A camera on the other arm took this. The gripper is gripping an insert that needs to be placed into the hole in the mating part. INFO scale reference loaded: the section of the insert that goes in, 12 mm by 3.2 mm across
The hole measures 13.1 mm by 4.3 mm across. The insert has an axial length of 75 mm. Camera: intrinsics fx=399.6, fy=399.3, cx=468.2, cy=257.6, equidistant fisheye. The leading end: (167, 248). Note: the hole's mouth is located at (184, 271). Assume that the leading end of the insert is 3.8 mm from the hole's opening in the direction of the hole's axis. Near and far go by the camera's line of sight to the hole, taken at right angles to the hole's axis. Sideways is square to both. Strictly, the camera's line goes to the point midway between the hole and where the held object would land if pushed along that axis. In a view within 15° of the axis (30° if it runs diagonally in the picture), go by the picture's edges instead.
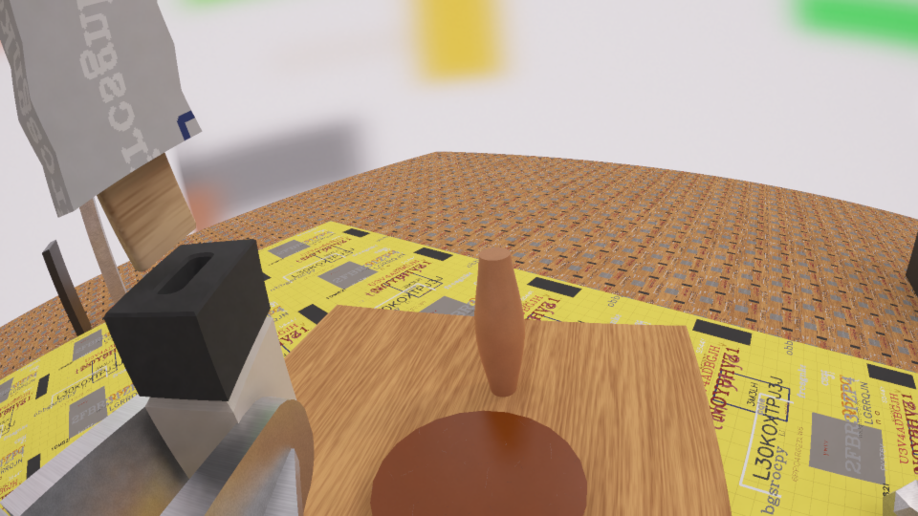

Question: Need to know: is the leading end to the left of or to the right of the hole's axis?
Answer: left
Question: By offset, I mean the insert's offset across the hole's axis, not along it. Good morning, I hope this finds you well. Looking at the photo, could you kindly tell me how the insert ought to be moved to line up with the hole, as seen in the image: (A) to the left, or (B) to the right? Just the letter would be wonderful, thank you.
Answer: B
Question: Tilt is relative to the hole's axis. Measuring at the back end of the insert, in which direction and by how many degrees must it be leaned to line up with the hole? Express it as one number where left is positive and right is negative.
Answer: -15°
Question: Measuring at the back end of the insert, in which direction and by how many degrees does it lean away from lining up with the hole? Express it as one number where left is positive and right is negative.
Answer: +15°
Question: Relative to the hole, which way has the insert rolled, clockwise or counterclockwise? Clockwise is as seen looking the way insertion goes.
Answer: clockwise
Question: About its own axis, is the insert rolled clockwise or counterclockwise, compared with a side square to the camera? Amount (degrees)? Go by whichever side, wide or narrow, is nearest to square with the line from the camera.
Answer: counterclockwise, 27°
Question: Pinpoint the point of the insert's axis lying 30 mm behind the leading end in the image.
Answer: (89, 51)
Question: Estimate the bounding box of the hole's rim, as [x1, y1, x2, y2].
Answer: [152, 252, 213, 293]
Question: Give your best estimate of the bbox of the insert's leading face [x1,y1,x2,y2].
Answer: [136, 226, 198, 271]
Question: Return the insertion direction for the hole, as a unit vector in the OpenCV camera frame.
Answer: [-0.01, 0.92, 0.40]
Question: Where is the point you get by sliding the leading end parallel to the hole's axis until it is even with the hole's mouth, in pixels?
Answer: (173, 272)
